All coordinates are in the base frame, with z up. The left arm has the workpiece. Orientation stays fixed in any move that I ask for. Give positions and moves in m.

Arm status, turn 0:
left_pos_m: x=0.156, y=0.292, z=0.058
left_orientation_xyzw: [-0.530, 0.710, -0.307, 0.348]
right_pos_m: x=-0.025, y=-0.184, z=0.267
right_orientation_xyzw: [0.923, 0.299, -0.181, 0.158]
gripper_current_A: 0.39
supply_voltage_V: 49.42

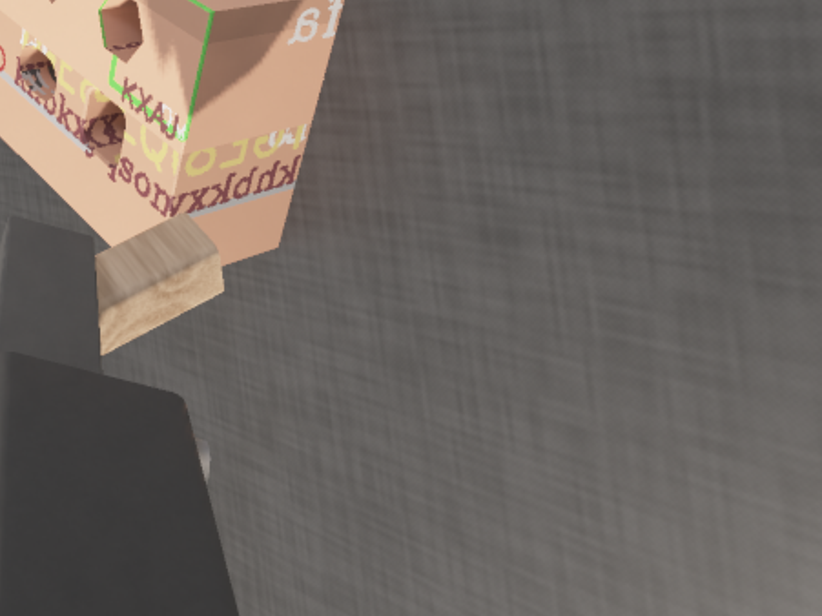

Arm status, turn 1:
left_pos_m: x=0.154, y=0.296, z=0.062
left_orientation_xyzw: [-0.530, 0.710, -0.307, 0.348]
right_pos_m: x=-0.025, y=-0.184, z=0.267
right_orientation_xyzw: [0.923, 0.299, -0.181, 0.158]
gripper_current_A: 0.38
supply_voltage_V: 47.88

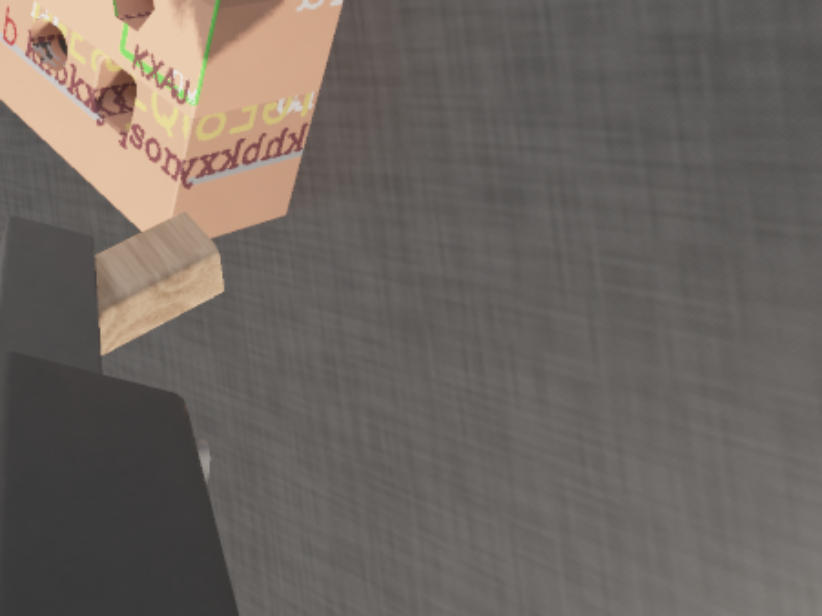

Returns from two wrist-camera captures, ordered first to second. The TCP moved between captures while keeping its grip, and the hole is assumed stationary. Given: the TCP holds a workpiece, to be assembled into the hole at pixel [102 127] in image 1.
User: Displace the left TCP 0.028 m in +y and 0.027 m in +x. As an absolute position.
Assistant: x=0.181, y=0.324, z=0.062
